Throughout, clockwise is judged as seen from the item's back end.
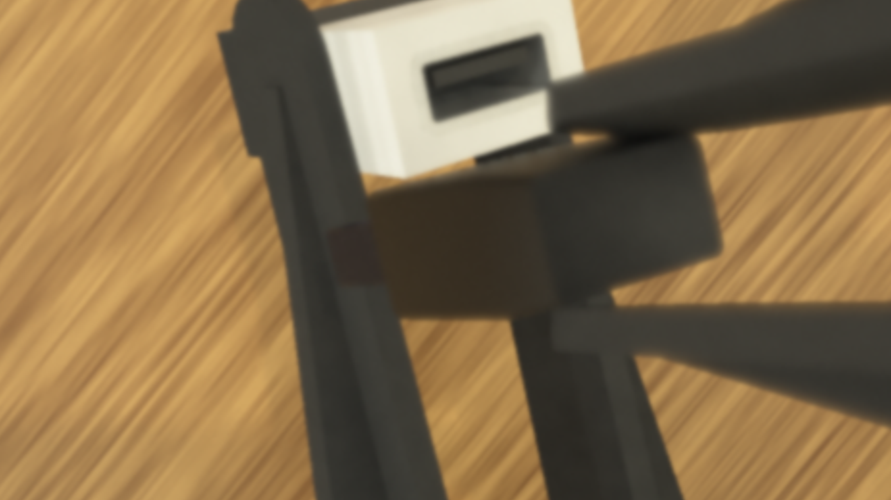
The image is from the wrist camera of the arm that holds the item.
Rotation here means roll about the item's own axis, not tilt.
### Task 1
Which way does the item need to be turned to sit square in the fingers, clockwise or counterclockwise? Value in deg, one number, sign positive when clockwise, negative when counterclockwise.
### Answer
14
